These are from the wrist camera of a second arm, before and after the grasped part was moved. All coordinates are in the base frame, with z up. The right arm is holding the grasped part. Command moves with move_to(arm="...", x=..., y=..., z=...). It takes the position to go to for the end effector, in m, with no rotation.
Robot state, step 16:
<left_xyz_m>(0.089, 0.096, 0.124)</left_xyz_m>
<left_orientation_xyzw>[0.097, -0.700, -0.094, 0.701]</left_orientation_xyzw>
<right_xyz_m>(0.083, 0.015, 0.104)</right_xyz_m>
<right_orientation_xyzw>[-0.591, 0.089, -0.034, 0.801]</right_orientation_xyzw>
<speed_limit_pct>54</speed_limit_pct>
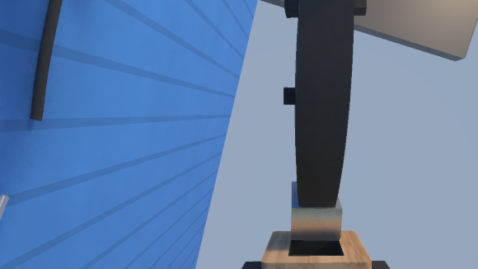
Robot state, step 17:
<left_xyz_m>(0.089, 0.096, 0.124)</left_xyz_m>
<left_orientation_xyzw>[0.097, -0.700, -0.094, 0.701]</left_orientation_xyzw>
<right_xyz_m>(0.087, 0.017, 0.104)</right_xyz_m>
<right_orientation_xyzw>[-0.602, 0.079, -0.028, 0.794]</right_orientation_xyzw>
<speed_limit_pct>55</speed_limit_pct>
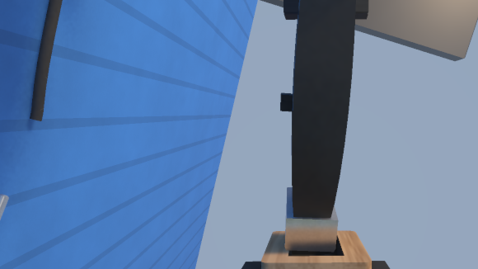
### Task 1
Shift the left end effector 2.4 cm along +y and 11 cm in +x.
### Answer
move_to(arm="left", x=0.199, y=0.120, z=0.124)
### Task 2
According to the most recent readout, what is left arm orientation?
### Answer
[0.097, -0.700, -0.094, 0.701]
